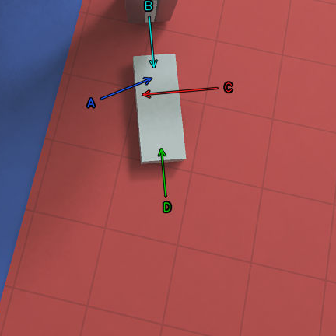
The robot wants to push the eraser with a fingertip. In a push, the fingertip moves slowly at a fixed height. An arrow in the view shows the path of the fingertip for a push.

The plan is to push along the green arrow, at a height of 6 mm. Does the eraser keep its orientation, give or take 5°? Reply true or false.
true
